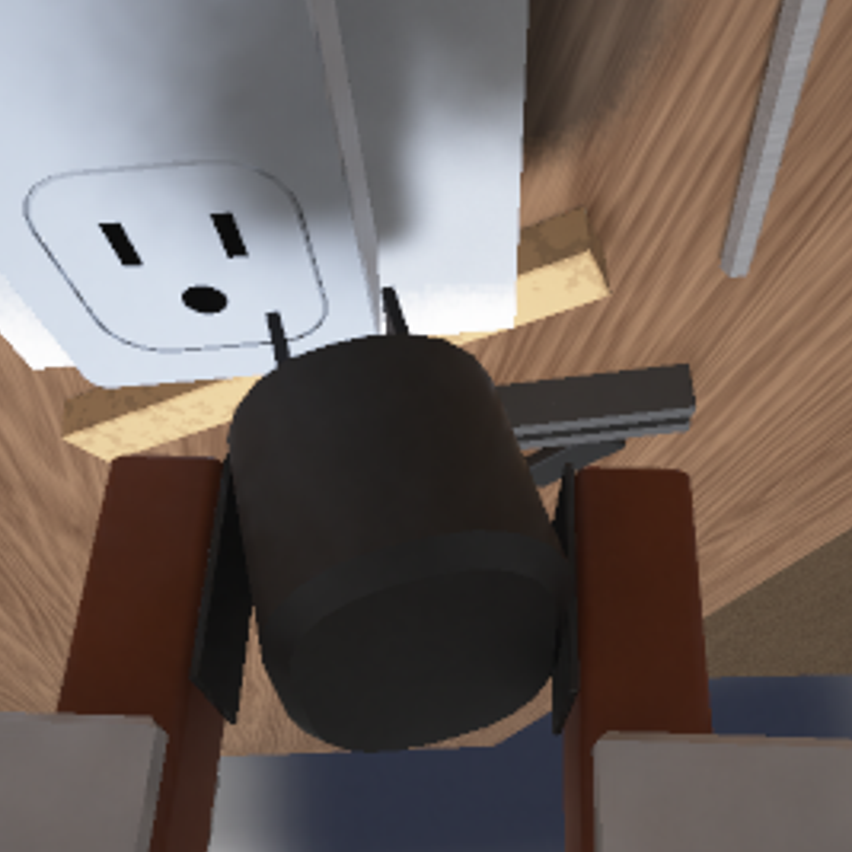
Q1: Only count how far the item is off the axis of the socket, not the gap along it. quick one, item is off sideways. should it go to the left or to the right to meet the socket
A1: to the left

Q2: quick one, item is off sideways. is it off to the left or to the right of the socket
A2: to the right

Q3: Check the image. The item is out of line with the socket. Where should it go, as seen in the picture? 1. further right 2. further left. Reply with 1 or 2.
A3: 2

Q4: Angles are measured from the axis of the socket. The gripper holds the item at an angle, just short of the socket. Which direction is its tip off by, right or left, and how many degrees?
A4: Left, 8 degrees

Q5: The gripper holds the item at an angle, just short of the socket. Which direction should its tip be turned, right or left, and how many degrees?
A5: Right, 8 degrees

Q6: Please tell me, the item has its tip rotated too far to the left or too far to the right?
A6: Too far to the left.

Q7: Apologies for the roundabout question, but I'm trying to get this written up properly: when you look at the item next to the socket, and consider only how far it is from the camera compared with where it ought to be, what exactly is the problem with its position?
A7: It's too close to the camera

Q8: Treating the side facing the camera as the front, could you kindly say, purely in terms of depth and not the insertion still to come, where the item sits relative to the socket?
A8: In front of it

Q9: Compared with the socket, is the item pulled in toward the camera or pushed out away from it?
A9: Pulled in

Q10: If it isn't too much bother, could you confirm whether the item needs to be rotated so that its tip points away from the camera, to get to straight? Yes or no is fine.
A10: No
